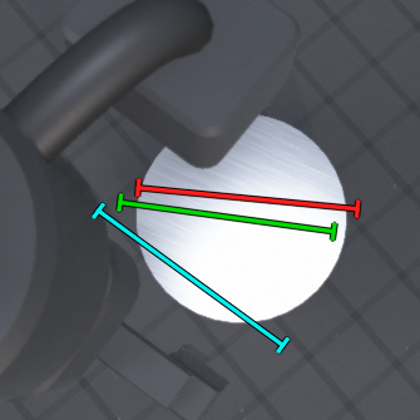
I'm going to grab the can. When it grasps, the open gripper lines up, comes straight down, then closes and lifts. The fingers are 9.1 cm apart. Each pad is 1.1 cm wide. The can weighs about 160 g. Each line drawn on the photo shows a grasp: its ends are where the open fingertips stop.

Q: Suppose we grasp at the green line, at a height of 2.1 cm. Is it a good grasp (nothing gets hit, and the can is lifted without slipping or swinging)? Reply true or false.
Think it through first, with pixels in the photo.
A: Open fingertips: (120, 202) and (333, 231)
Way in: a finger hits the can at (341, 216).
Answer: false
